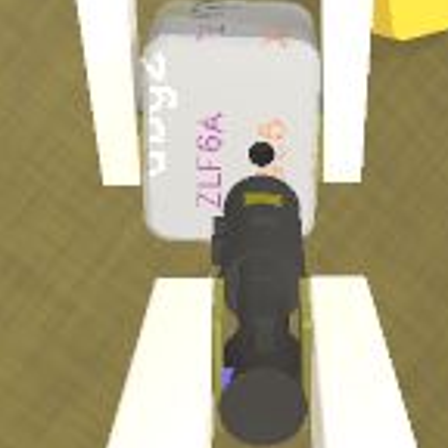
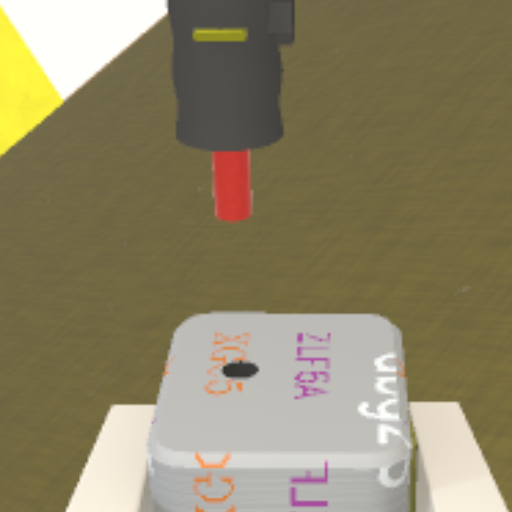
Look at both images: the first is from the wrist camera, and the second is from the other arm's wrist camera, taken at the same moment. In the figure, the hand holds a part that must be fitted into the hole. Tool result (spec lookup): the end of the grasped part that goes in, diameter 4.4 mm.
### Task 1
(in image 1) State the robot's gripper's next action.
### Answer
It's lined up and straight, so guide it straight in.
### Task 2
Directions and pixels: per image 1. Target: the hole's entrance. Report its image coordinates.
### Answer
(261, 154)
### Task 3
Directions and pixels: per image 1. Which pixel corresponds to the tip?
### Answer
(261, 192)
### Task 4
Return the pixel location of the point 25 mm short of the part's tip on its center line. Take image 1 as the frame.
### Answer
(262, 245)
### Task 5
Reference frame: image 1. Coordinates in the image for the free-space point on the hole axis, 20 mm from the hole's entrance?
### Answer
(261, 189)
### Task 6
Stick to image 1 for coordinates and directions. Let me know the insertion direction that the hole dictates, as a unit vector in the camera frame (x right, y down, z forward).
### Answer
[-0.05, -0.42, 0.91]
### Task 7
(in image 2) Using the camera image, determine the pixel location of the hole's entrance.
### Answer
(240, 370)
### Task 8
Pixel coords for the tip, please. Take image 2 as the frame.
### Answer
(233, 214)
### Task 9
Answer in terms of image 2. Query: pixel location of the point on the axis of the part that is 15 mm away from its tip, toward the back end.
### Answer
(227, 87)
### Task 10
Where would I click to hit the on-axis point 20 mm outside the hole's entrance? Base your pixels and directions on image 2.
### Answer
(233, 223)
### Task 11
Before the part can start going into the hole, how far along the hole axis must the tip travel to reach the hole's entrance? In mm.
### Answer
21.1 mm
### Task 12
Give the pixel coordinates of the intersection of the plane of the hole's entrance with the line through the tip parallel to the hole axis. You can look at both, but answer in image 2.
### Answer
(240, 369)
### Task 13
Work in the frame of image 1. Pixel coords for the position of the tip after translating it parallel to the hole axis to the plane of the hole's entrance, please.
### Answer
(261, 154)
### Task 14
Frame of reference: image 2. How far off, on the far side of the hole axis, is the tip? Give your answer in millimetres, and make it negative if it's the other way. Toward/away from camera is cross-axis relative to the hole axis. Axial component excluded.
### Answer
0.1
